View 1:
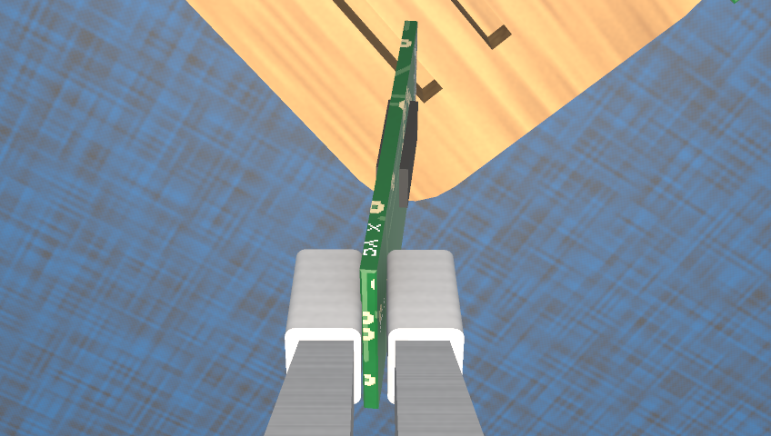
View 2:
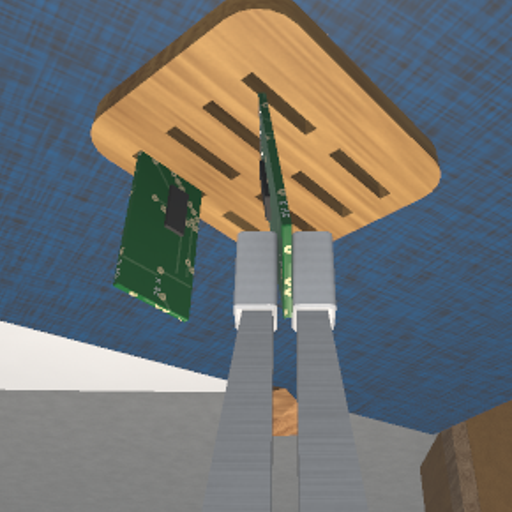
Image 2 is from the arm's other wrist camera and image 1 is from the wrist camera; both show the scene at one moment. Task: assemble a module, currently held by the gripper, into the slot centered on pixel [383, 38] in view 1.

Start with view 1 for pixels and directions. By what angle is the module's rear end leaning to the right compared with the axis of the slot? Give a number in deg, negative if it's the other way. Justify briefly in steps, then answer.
Tip at (410, 89)
30 mm back along its center line: (385, 245)
If it were straight, that would be at (419, 191)
The difference has a component of 37.8 px to the left
At about 9.35 px/mm, that's 37.8 / 9.35 = 4.0 mm
Its rear end leans asin(4.0 / 30) = 8° that way, so its tip points to the right
Answer: -8

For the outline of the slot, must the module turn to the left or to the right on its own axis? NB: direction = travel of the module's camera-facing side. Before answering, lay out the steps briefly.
Across its tip, its midline runs from (404, 88) to (416, 89)
Matched to the slot, that would run from (405, 92) to (414, 86)
So it's rolled about 41° to the right
Answer: left

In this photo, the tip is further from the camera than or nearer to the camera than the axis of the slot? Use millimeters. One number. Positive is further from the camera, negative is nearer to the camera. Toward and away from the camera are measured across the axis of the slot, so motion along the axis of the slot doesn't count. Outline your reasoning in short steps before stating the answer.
View 1: tip at (410, 89), slot at (383, 38)
View 2: tip at (263, 135), slot at (280, 105)
Let g be the gap along the axis, d the offset away from view 1's camera, and s the offset to the right in view 1
s ≈ 3.3 mm
In view 1 it looks 6.6 mm out along the axis: 0.31 g + 0.95 d - 0.04 s = 6.6
In view 2 it looks 6.5 mm out along the axis: 0.67 g - 0.74 d + 0.06 s = 6.5
Solving: g = 12.7 mm, d = 3.0 mm
Answer: 3.0

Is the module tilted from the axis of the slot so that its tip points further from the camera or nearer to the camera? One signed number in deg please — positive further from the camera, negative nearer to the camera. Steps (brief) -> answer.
If it were straight, the module would be seen about 21° from end-on
It's seen about 35° from end-on
Its rear end leans 35 - 21 = 14° further from the camera, so its tip points nearer to the camera
Answer: -14

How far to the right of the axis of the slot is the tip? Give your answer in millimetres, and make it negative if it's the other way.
3.3

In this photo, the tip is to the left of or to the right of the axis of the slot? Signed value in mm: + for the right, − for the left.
3.3
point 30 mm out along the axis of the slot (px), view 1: (385, 121)
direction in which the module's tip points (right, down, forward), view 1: [0.11, -0.67, 0.74]
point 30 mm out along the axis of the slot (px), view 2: (279, 206)
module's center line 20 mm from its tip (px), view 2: (272, 189)
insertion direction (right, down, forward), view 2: [0.00, -0.78, 0.62]
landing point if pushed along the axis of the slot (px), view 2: (264, 96)
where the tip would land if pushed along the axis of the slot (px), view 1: (407, 57)
